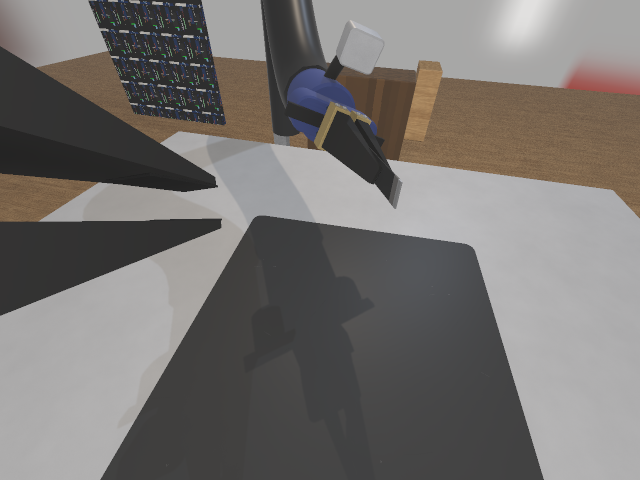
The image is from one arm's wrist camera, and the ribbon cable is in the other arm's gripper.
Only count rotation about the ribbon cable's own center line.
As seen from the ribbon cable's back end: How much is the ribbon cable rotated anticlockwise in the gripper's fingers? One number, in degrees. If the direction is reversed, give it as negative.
-23
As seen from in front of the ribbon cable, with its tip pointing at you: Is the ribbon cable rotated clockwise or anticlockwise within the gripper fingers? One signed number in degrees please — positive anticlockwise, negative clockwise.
23
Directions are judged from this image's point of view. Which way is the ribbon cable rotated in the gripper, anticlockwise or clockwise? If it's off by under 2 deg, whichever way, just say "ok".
anticlockwise
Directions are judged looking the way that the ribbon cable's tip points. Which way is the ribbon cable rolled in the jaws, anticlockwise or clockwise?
clockwise
